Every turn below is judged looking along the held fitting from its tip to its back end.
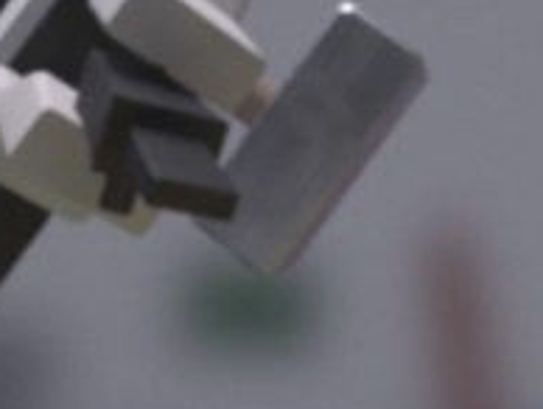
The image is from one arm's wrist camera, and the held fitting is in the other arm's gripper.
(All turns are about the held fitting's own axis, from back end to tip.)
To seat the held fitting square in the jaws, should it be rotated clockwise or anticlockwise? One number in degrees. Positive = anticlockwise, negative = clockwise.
-19

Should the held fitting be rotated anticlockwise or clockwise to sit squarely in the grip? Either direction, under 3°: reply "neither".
clockwise
